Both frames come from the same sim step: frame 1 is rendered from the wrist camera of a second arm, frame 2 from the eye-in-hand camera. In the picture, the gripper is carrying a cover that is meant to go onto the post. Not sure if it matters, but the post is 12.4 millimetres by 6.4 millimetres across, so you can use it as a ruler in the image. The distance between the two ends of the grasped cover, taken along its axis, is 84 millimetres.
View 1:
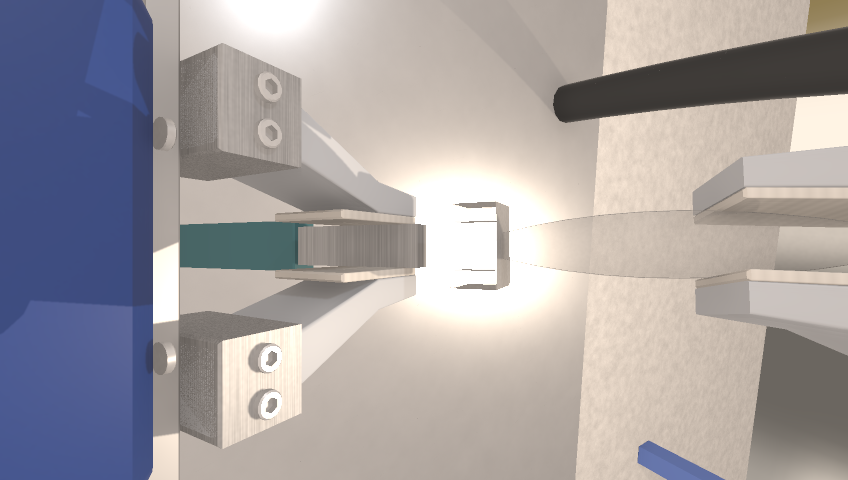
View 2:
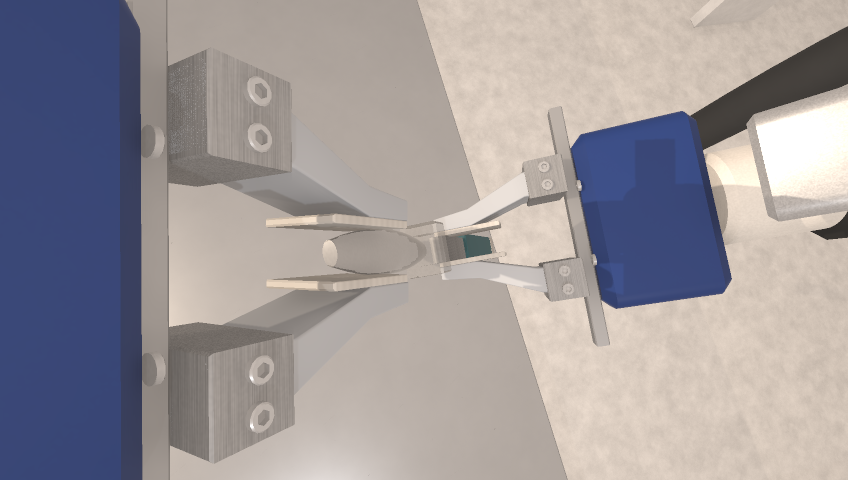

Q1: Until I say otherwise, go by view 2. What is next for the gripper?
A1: It's lined up and straight, so guide it straight on.
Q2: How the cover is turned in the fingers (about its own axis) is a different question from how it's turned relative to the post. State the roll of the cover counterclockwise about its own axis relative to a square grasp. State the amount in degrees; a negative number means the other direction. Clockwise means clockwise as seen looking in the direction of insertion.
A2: 10
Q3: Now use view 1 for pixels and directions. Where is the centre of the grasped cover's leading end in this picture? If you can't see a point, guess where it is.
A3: [458, 246]
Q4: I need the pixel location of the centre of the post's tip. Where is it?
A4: [422, 245]
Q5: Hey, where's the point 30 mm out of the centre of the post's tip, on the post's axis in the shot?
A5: [527, 245]
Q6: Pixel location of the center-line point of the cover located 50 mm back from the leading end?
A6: [668, 244]
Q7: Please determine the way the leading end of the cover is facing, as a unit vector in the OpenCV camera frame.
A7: [-0.91, 0.01, 0.42]
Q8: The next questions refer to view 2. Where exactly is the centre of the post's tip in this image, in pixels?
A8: [437, 249]
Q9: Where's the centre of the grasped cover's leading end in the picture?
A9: [430, 249]
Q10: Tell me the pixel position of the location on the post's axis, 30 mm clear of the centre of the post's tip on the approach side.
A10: [416, 250]
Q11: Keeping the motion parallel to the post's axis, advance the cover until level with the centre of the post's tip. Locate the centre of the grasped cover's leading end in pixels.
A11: [437, 249]
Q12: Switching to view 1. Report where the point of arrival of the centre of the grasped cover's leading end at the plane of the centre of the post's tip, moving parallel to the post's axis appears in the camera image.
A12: [422, 246]
